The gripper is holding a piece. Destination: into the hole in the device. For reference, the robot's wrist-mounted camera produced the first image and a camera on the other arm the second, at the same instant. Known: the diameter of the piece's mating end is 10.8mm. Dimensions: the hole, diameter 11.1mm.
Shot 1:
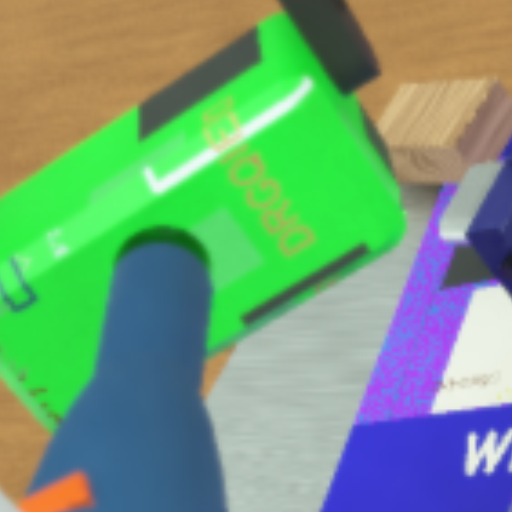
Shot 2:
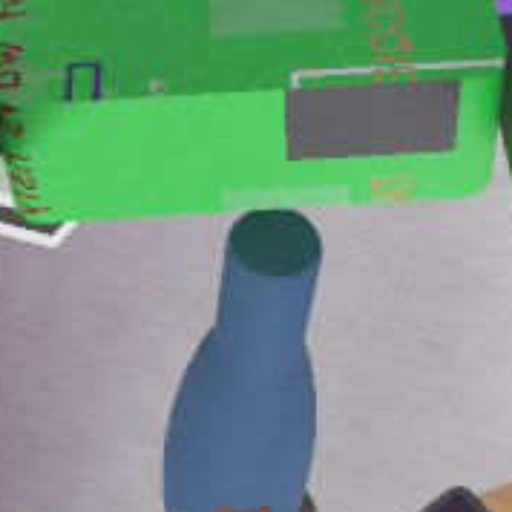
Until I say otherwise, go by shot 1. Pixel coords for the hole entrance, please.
(162, 270)
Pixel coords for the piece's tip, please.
(162, 283)
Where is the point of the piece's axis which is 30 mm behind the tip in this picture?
(134, 467)
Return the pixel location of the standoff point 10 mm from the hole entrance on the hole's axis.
(163, 317)
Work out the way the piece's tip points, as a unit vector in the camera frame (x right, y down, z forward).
[0.09, -0.72, 0.69]
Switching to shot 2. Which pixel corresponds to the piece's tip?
(275, 240)
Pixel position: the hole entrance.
(247, 150)
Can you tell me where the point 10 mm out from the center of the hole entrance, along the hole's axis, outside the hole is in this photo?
(251, 208)
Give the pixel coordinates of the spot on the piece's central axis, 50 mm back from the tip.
(235, 465)
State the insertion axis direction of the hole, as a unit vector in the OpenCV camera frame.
[-0.02, -0.73, -0.68]
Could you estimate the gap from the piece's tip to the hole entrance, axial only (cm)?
1.10 cm
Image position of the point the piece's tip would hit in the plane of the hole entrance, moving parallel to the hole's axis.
(273, 176)
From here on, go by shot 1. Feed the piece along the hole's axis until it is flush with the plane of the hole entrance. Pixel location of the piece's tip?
(161, 233)
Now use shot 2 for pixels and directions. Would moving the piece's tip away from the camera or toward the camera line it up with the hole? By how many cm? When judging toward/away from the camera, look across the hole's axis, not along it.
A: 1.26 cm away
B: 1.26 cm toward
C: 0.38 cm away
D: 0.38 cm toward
C
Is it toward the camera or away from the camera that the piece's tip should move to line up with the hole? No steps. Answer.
away
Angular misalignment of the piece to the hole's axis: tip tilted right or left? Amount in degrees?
right, 8°
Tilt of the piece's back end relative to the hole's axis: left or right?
left
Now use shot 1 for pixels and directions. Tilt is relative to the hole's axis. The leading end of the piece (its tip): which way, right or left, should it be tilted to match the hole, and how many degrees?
Left, 6°
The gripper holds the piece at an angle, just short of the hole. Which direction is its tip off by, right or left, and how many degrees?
Right, 6 degrees
